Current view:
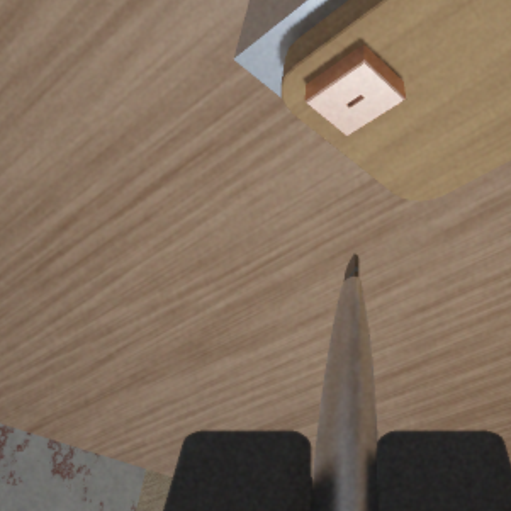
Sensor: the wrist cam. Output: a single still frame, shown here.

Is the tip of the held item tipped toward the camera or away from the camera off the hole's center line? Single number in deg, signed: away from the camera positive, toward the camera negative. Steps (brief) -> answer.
If it were straight, the held item would be seen about 57° from end-on
It's seen about 42° from end-on
Its rear end leans 57 - 42 = 15° toward the camera, so its tip points away from the camera
=> 15
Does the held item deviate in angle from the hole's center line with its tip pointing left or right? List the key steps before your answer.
Tip at (351, 259)
20 mm back along its center line: (347, 398)
If it were straight, that would be at (354, 426)
The difference has a component of 5.7 px left
At about 9.65 px/mm, that's 5.7 / 9.65 = 0.6 mm
Its rear end leans asin(0.6 / 20) = 2° that way, so its tip points right
=> Right
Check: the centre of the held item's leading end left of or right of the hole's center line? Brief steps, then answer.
Tip at (351, 259), hole at (355, 101)
Gap along the axis ≈ 42.6 mm
Pushed straight in, it lands at (349, 67)
Its miss has a component of 5.2 px left
Scale that way ≈ 4.96 px/mm
Offset = 5.2 / 4.96 = 1.0 mm
=> Left
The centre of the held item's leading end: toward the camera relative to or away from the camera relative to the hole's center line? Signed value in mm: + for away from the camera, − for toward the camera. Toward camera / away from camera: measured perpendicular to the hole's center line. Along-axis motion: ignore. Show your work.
Tip at (351, 259), hole at (355, 101)
Gap along the axis ≈ 42.6 mm
Pushed straight in, it lands at (349, 67)
Its miss has a component of 33.7 px toward the camera
Scale that way ≈ 3.85 px/mm
Offset = 33.7 / 3.85 = 8.8 mm
=> -8.8
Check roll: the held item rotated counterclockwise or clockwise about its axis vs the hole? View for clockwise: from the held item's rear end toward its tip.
Counterclockwise
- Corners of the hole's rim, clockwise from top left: (346, 104), (361, 95), (364, 98), (349, 107)
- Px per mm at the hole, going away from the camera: 3.7
